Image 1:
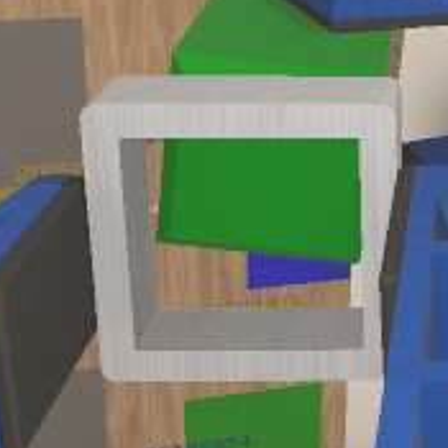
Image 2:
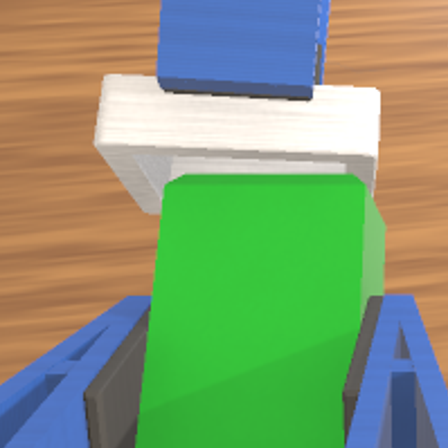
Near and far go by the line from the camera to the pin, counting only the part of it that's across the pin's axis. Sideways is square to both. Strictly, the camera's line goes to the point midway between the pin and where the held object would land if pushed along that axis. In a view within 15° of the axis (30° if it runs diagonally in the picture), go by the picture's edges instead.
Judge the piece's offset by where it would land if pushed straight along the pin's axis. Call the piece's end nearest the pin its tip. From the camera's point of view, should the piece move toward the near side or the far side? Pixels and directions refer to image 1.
Toward the near side.
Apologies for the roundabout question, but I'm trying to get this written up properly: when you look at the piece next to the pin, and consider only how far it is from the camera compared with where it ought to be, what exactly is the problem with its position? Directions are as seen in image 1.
It's too far from the camera
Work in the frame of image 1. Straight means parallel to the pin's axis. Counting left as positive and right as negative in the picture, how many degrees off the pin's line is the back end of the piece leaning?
2°
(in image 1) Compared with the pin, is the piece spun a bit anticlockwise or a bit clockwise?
anticlockwise
